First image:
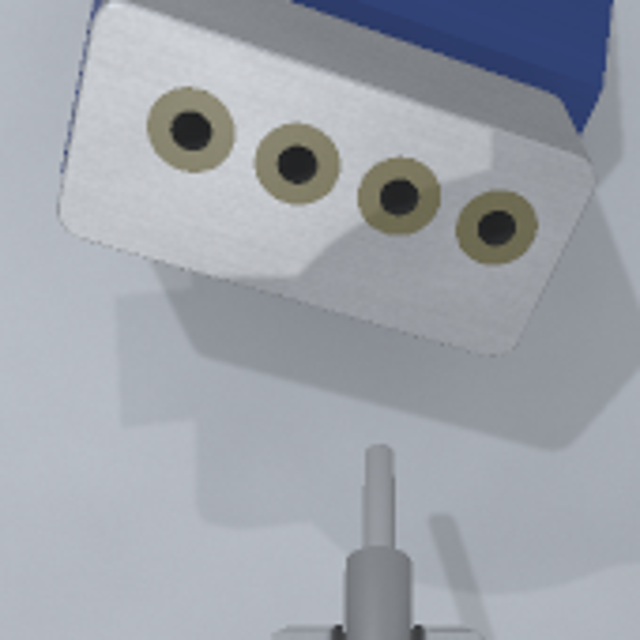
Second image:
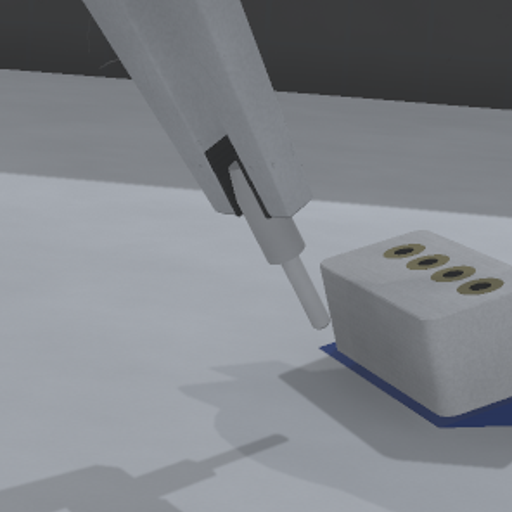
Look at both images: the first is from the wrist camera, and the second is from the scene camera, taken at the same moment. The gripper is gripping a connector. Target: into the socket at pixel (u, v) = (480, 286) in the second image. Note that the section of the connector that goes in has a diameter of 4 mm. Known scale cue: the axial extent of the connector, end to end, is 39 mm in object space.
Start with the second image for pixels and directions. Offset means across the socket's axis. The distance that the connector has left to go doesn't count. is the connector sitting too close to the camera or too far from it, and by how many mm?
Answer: too close to the camera, 10 mm
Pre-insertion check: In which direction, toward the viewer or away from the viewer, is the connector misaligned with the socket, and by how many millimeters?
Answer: Toward the viewer, 10 mm
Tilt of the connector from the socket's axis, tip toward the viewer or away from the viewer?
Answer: away
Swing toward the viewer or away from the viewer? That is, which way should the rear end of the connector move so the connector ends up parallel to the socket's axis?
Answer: away
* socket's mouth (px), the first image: (496, 228)
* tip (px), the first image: (379, 450)
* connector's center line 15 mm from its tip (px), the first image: (378, 543)
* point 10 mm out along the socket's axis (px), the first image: (507, 267)
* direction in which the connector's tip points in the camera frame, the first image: [0.01, -0.79, 0.61]
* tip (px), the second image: (322, 325)
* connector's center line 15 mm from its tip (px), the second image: (292, 265)
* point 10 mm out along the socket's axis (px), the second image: (471, 241)
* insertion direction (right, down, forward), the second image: [0.21, 0.95, 0.22]
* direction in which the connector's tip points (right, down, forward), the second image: [0.43, 0.84, 0.33]
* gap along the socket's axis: 2 mm
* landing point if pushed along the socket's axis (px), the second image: (324, 332)
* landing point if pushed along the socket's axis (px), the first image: (379, 443)
